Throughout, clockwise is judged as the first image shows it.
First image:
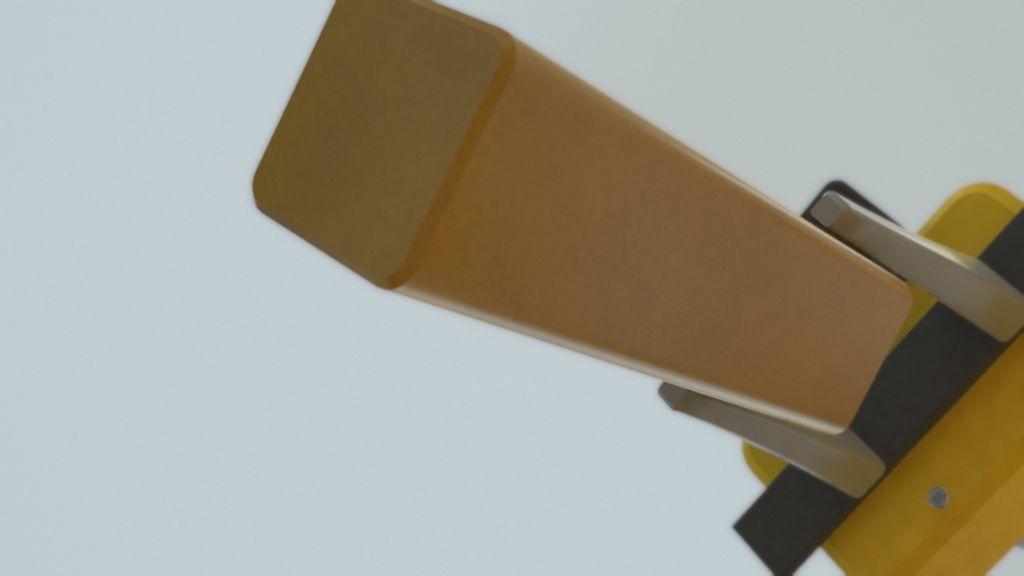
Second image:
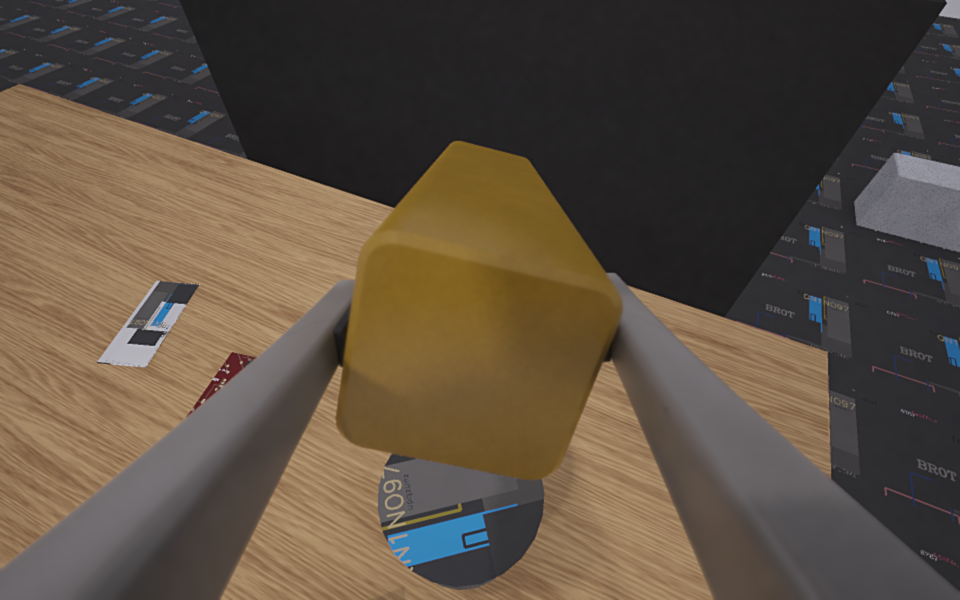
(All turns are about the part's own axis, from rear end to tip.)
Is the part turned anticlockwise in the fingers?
Yes
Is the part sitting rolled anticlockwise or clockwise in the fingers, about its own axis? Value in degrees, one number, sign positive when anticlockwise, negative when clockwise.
15.6
